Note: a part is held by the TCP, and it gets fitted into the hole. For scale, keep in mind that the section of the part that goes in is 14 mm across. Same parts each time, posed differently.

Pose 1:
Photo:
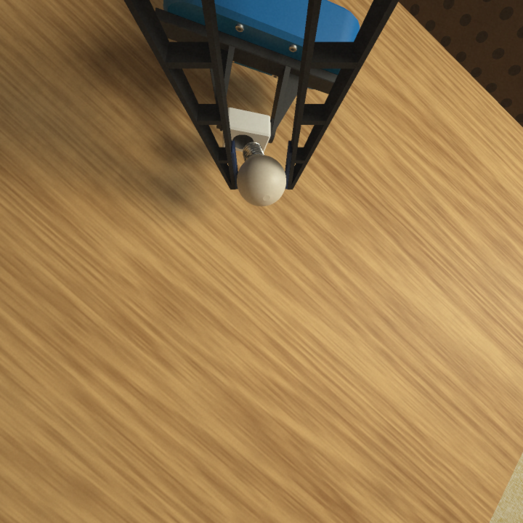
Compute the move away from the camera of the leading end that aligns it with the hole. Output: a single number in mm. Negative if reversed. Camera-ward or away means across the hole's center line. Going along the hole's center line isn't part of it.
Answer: -0.1
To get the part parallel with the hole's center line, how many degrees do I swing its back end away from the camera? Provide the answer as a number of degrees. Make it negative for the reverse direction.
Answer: 19
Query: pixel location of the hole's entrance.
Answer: (243, 142)
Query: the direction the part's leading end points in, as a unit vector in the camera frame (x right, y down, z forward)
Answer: [-0.20, -0.81, 0.55]

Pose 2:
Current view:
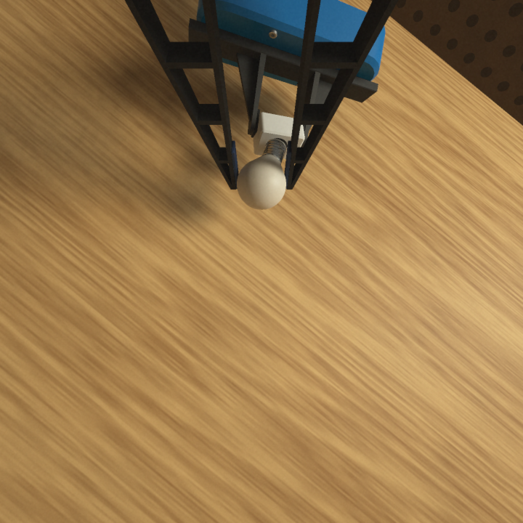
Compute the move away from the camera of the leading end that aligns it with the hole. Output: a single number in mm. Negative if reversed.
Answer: 2.8
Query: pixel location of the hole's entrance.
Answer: (276, 146)
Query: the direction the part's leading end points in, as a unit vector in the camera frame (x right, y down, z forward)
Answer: [0.32, -0.88, 0.34]

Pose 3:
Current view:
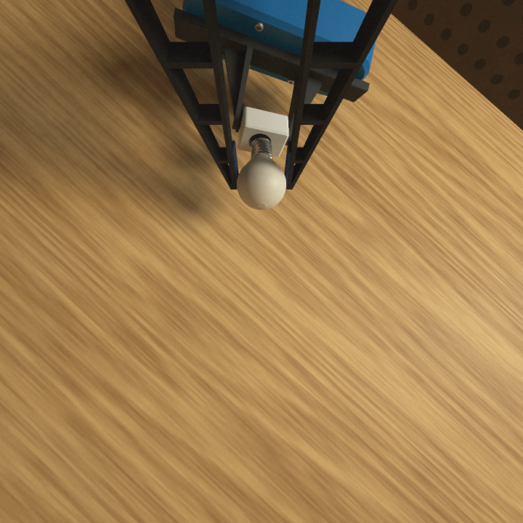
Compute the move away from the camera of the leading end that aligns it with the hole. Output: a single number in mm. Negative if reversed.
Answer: -1.4
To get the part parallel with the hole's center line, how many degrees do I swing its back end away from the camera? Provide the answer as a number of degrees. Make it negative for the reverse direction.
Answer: 0
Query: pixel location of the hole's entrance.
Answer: (259, 142)
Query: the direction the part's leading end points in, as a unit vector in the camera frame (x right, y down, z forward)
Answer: [0.00, -0.93, 0.37]

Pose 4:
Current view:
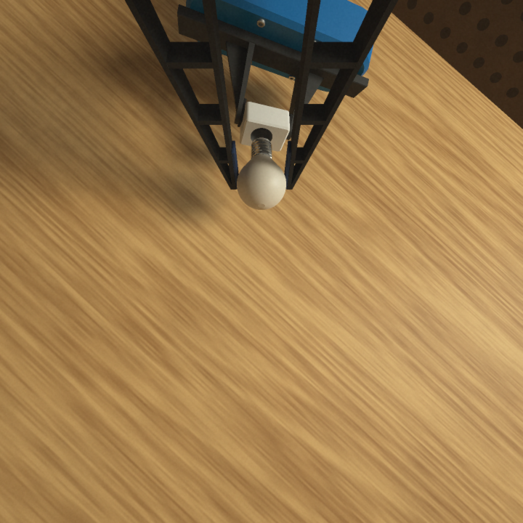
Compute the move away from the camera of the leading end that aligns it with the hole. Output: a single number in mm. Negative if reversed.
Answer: 0.0
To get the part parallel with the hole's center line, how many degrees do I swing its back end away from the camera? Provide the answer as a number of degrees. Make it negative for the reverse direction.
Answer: 0
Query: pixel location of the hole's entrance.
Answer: (261, 136)
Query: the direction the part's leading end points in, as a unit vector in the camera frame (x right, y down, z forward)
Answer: [0.00, -0.93, 0.37]
